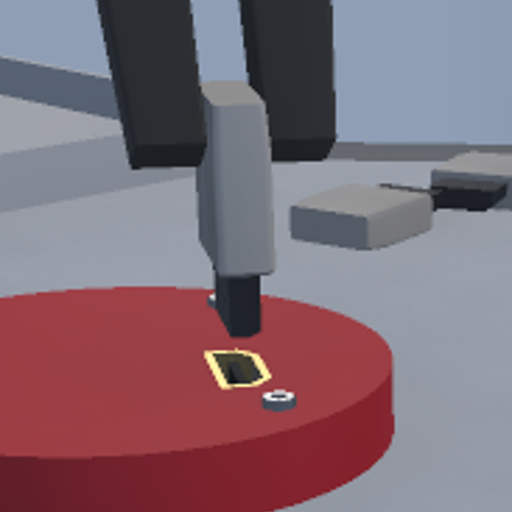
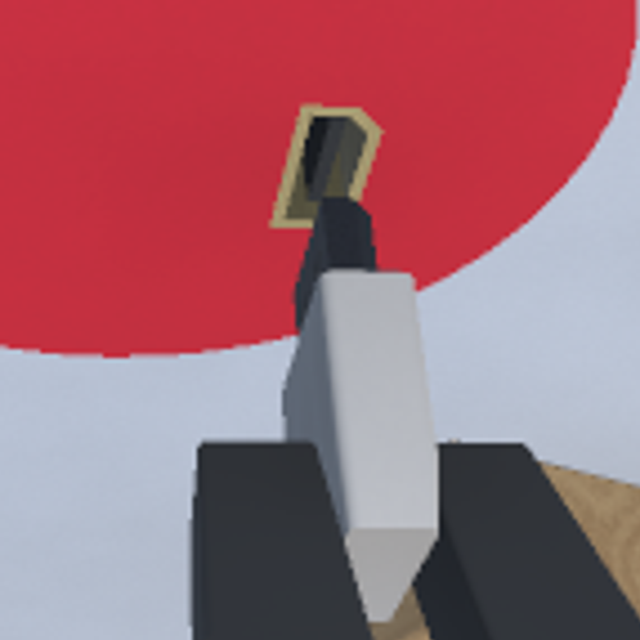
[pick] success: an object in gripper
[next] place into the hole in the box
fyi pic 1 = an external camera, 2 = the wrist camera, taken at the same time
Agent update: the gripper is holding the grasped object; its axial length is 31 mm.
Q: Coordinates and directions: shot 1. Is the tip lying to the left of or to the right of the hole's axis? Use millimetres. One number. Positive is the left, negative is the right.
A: 0

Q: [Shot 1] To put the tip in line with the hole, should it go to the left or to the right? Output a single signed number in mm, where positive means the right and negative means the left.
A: 0

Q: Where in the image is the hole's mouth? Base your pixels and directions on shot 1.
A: (238, 368)

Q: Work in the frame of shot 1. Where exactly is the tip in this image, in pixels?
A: (239, 323)

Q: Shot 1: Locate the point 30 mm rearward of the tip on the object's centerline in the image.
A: (229, 99)

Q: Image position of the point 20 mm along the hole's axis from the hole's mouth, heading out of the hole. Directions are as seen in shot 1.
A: (231, 224)

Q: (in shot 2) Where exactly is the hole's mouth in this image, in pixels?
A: (326, 170)

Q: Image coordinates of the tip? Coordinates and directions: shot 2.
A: (332, 245)

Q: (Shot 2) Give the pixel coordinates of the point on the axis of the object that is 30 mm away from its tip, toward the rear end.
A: (369, 567)

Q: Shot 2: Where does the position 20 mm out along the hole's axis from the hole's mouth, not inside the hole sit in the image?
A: (349, 367)

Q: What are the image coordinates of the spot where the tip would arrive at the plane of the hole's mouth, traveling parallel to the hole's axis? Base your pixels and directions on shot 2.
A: (325, 182)

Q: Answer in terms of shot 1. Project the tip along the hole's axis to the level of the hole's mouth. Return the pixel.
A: (241, 371)
